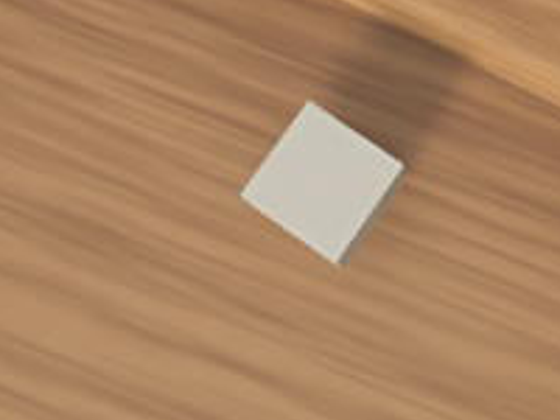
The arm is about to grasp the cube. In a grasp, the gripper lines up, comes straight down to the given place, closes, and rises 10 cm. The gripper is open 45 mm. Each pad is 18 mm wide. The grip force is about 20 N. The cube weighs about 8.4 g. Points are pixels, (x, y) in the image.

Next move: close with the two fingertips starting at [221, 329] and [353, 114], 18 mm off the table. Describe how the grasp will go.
It's held firmly, and lifts cleanly.
